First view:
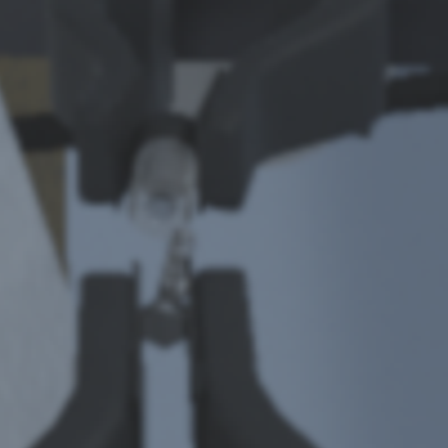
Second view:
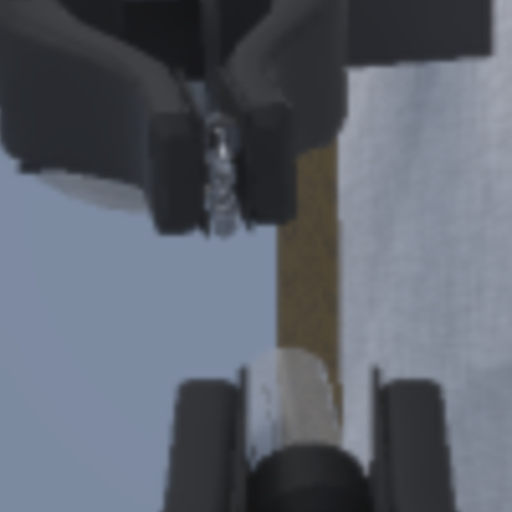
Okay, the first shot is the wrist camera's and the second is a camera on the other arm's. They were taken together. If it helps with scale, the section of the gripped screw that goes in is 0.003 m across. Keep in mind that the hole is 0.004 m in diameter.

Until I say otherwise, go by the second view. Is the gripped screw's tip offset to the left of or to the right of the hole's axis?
left
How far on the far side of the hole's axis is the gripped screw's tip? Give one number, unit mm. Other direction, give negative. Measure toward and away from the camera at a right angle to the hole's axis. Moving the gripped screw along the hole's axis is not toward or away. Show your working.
The second view: tip at (225, 226), hole at (284, 383)
The first view: tip at (182, 238), hole at (160, 208)
Let g be the gap along the axis, d the offset away from the second view's camera, and s the offset to the right in the second view
s ≈ -3.1 mm
In the second view it looks 17.7 mm out along the axis: 0.6 g - 0.8 d - 0.01 s = 17.7
In the first view it looks 3.0 mm out along the axis: 0.39 g + 0.92 d + 0.02 s = 3.0
Solving: g = 21.6 mm, d = -5.8 mm
=> -5.8
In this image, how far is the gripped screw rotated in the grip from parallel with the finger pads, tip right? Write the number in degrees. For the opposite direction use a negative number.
-7
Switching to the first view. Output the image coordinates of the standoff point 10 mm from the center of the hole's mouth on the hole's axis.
(156, 240)
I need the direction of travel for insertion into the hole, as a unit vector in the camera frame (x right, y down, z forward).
[0.07, -0.31, 0.95]
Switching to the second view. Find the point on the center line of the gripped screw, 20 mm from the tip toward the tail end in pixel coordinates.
(218, 138)
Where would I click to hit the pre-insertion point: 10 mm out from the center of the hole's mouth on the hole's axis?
(272, 325)
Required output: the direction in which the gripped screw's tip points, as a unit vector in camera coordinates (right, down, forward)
[0.08, 0.50, -0.86]
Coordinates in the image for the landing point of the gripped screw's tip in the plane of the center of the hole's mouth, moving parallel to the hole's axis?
(243, 340)
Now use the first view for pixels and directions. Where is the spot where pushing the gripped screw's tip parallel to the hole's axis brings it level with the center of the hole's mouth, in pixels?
(189, 169)
